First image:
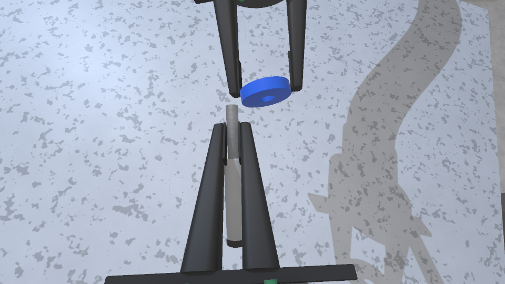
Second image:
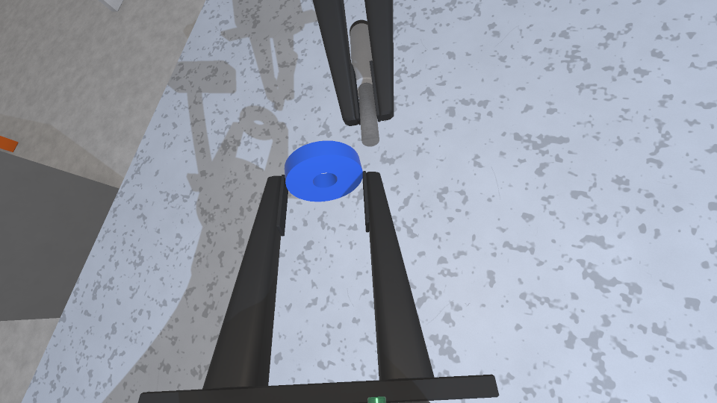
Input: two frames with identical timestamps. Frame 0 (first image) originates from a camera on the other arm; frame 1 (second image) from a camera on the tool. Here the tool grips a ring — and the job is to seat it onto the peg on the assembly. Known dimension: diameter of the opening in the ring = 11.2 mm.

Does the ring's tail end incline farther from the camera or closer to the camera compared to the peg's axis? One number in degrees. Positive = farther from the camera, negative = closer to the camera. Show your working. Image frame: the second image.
If it were straight, the ring would be seen about 51° from end-on
It's seen about 52° from end-on
Its tail end leans 52 - 51 = 1° farther from the camera, so its leading end points closer to the camera
=> +1
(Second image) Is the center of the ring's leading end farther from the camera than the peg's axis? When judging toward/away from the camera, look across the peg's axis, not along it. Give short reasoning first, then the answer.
The second image: leading end at [322, 166], peg at [370, 140]
The first image: leading end at [266, 99], peg at [231, 105]
Let g be the gap along the axis, d the offset away from the second image's camera, and s the offset to the right in the second image
s ≈ -22.2 mm
In the second image it looks 9.7 mm out along the axis: 0.73 g + 0.68 d + 0.07 s = 9.7
In the first image it looks 4.0 mm out along the axis: 0.97 g - 0.25 d - 0.07 s = 4.0
Solving: g = 5.3 mm, d = 10.8 mm
=> Yes
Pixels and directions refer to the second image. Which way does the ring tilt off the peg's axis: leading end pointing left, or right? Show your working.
Leading end at [322, 166]
10 mm back along its center line: [325, 183]
If it were straight, that would be at [322, 183]
The difference has a component of 3.3 px right
At about 2.23 px/mm, that's 3.3 / 2.23 = 1.5 mm
Its tail end leans asin(1.5 / 10) = 9° that way, so its leading end points left
=> Left
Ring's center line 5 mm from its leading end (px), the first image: [265, 92]
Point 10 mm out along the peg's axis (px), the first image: [231, 91]
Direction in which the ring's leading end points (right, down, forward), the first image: [0.19, 0.97, -0.14]
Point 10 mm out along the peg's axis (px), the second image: [372, 157]
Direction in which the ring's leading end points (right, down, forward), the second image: [-0.19, -0.83, 0.52]
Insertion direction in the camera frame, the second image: [-0.04, -0.84, 0.54]
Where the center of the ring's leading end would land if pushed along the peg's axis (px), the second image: [322, 157]
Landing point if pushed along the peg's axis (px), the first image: [267, 106]
